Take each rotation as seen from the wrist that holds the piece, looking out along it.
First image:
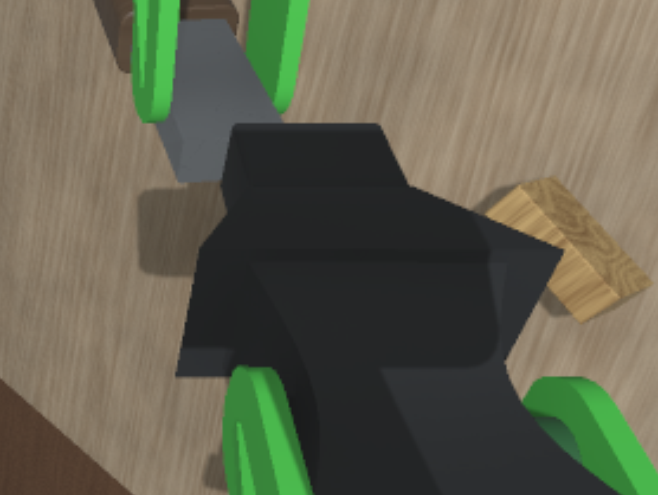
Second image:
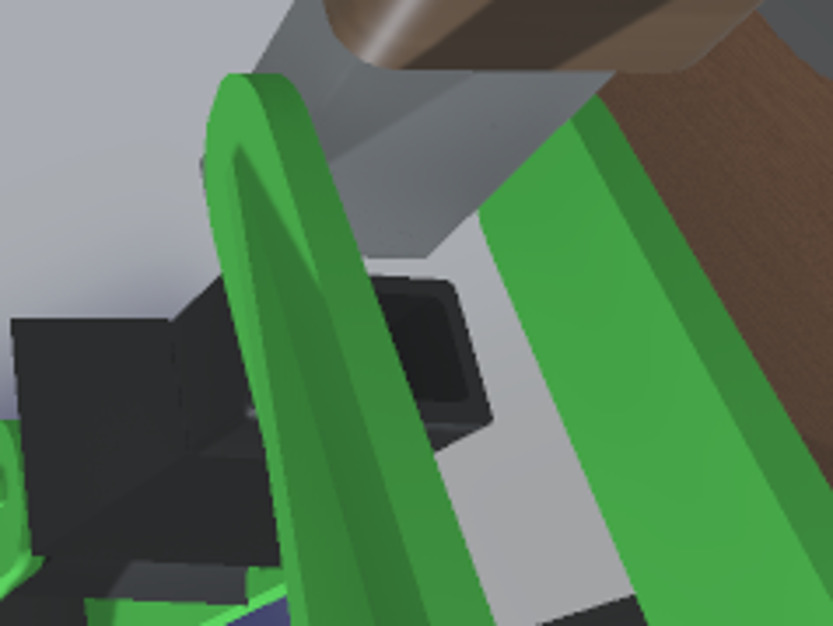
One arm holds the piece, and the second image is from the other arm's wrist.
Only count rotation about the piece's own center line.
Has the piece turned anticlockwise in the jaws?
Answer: Yes
